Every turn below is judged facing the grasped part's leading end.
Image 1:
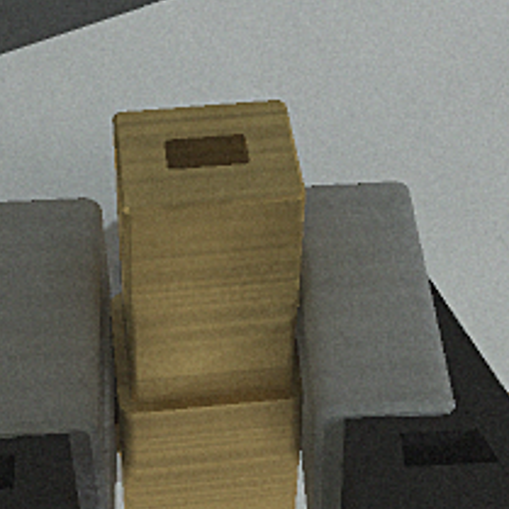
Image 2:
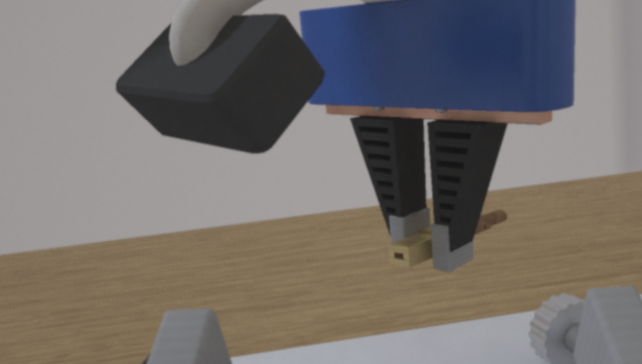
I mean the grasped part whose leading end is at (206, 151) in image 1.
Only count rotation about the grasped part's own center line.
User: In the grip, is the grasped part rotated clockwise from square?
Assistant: no
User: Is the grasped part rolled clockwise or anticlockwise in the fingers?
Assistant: anticlockwise
